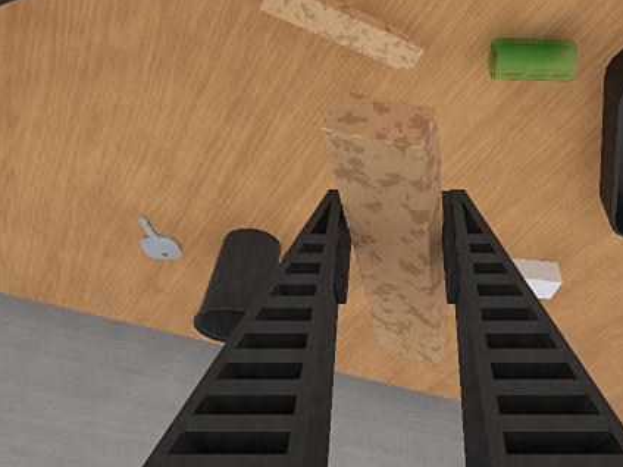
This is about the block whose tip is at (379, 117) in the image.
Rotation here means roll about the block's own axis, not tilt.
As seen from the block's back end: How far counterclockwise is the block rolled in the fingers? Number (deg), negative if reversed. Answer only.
20.7
